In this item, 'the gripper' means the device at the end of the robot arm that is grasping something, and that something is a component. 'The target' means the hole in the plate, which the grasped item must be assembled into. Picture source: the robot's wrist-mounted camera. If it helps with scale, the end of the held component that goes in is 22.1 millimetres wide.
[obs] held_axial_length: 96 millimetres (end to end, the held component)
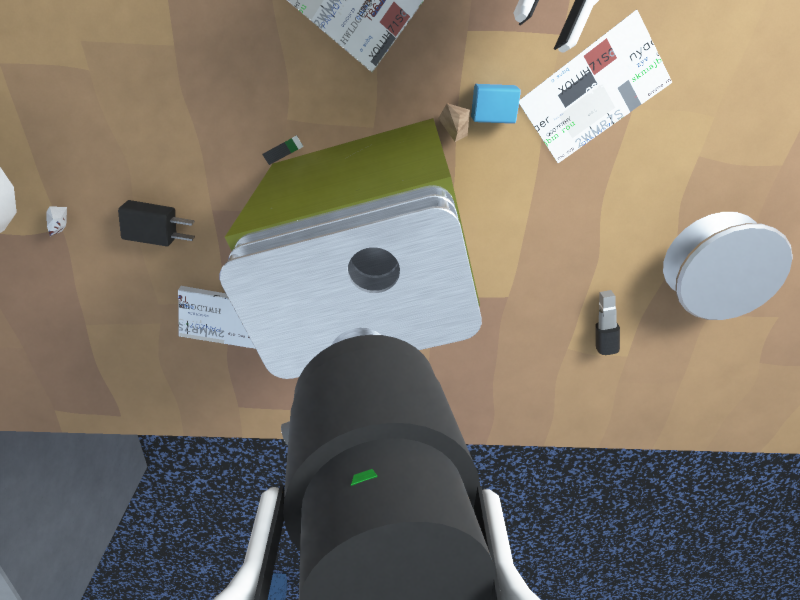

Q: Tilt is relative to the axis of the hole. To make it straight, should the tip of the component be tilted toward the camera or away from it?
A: The tip should be tilted 10.3° toward the camera.
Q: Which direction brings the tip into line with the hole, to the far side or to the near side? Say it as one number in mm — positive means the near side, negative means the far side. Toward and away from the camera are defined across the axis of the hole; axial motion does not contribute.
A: 0
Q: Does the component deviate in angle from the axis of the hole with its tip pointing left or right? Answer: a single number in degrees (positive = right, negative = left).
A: -7.2
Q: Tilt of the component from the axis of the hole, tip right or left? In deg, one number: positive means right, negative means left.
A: -7.2
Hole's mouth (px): x=373, y=270
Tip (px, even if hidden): x=359, y=353
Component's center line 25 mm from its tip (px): x=365, y=391
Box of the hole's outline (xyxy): [347, 247, 399, 293]
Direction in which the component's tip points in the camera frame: [-0.15, -0.37, 0.91]
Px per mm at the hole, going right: 2.2
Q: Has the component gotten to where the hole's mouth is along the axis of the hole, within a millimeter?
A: No
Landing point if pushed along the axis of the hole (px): x=366, y=271
